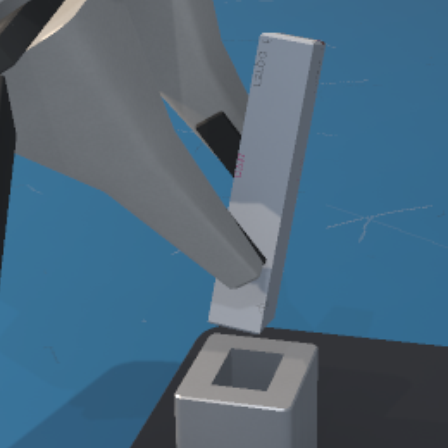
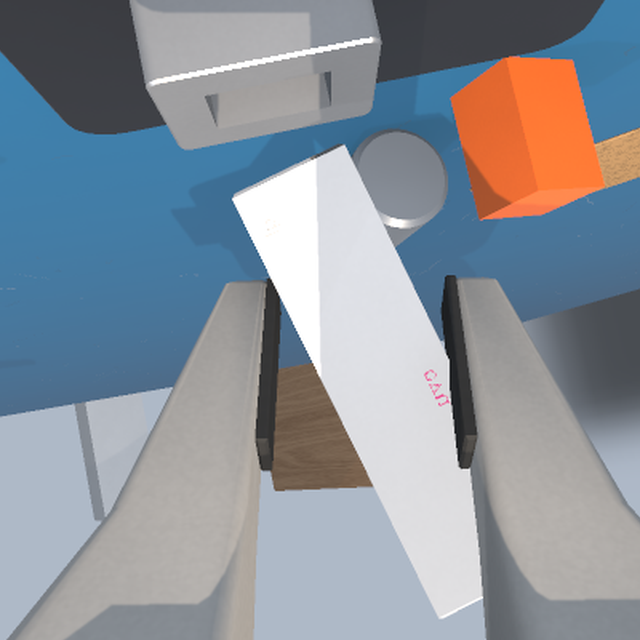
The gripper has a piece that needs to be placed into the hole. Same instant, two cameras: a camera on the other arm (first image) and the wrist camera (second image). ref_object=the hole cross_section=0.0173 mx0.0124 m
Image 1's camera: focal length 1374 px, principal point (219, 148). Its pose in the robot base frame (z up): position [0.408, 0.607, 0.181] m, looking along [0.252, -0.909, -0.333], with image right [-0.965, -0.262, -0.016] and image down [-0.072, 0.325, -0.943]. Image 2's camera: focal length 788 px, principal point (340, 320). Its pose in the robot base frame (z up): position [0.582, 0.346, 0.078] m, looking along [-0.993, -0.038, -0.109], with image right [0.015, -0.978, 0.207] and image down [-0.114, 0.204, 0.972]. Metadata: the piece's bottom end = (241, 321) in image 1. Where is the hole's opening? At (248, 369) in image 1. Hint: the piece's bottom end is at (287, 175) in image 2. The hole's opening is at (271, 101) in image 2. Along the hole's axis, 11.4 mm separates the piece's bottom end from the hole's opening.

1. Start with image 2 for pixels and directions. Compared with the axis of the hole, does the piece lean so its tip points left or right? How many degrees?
left, 14 deg
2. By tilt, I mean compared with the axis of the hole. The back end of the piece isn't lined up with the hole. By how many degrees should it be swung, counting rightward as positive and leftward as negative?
-14°
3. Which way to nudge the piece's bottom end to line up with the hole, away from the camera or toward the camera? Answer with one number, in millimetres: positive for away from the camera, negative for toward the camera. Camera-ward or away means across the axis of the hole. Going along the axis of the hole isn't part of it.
+1.5
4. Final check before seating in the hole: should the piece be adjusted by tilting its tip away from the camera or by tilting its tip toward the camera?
It should be adjusted by tilting its tip 8° away from the camera.
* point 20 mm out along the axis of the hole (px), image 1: (247, 286)
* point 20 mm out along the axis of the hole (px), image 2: (299, 237)
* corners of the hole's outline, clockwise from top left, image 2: (204, 96), (331, 71), (331, 106), (217, 129)
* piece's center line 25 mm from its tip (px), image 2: (367, 337)
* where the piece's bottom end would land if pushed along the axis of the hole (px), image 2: (271, 97)
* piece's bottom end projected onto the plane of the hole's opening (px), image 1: (242, 368)
